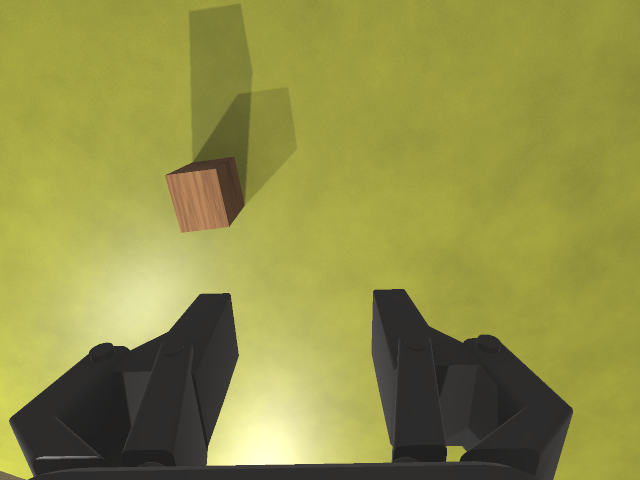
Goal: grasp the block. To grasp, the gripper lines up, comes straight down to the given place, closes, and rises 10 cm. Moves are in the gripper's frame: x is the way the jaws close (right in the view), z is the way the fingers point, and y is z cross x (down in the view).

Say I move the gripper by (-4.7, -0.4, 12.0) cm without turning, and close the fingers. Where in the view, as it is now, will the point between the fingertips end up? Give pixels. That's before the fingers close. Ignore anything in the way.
(235, 207)

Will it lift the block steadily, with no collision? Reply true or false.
false
